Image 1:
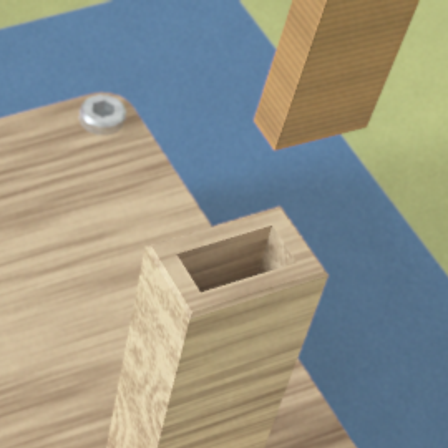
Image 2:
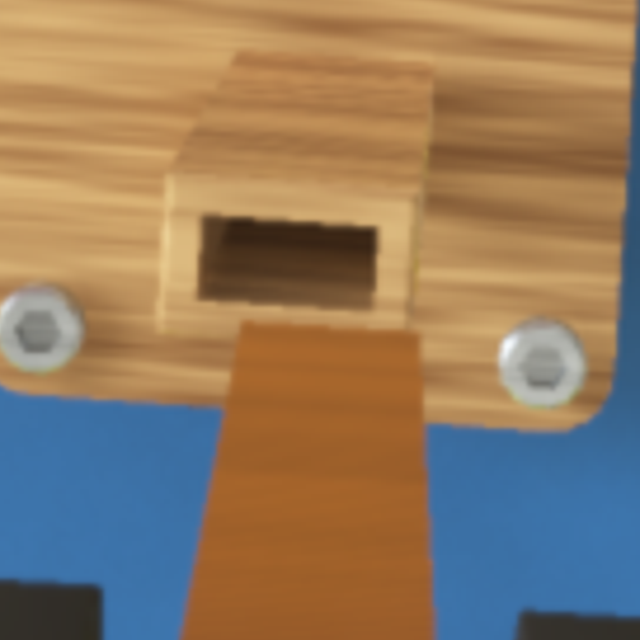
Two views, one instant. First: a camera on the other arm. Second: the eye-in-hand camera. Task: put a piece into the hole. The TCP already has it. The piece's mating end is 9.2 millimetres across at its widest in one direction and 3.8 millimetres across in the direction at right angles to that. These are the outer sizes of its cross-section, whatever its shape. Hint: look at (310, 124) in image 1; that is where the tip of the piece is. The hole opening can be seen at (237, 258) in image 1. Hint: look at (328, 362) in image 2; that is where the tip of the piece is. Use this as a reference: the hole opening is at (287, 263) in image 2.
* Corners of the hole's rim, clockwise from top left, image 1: (176, 254), (272, 225), (297, 262), (200, 292)
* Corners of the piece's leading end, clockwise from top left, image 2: (241, 320), (420, 331), (414, 405), (236, 394)
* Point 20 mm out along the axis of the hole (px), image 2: (253, 373)
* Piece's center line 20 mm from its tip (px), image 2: (317, 518)

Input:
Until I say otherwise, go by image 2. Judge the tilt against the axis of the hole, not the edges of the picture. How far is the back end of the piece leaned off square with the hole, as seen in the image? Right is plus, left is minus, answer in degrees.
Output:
2.7°
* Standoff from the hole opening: 0.0166 m

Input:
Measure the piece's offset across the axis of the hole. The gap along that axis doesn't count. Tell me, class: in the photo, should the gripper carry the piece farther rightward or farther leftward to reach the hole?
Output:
It should carry it farther leftward.

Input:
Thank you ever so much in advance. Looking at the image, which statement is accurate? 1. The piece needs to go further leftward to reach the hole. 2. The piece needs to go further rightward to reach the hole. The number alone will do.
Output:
1
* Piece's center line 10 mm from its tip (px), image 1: (344, 32)
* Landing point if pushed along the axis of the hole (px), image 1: (271, 250)
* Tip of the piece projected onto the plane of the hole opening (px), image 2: (347, 272)
